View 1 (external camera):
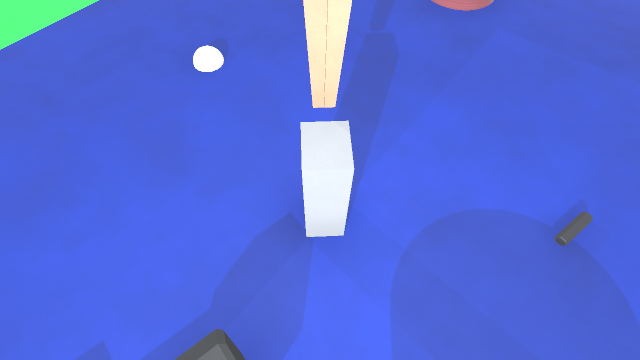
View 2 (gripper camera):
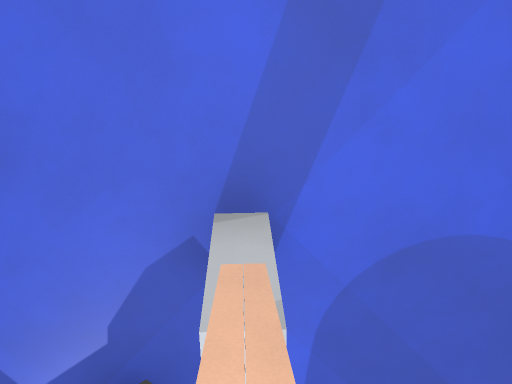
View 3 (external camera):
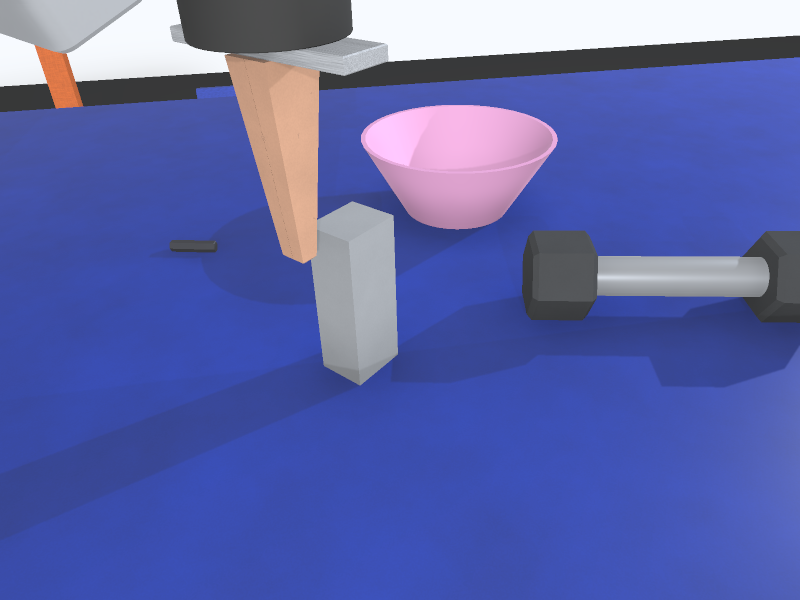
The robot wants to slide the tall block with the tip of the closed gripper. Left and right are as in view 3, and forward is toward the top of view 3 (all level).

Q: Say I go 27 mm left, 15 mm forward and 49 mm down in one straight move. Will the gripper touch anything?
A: No
